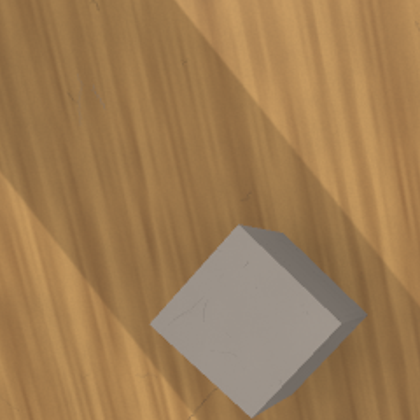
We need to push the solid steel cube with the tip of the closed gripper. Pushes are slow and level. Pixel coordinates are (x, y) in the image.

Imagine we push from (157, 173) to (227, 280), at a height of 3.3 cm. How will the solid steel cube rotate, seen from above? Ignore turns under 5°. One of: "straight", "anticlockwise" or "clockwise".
straight
